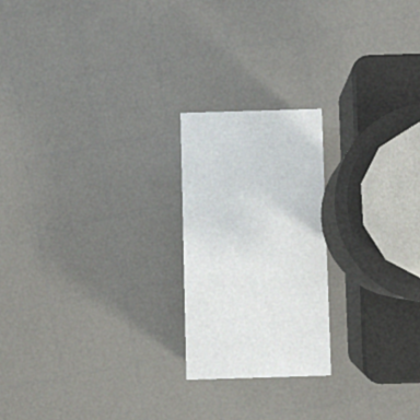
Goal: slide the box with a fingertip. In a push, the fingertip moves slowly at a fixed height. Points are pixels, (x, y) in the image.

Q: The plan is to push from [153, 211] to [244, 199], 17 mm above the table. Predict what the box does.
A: It slides, and turns clockwise by about 20° (seen from above).
